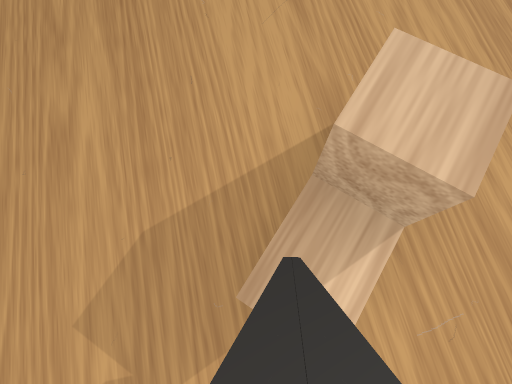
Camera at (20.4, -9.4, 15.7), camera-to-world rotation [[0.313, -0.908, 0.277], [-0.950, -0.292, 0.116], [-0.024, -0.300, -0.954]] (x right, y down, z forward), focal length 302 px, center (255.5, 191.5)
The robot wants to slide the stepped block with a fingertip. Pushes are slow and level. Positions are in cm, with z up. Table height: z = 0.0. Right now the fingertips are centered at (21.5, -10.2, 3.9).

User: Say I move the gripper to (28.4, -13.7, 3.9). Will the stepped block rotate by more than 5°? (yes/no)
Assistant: no

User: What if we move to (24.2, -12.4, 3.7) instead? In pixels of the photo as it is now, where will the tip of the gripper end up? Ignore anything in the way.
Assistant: (364, 216)

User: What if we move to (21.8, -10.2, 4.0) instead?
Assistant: (293, 256)

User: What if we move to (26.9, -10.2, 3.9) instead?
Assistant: (326, 140)

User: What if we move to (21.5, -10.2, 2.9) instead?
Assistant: (288, 266)

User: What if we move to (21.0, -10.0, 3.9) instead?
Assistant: (283, 276)
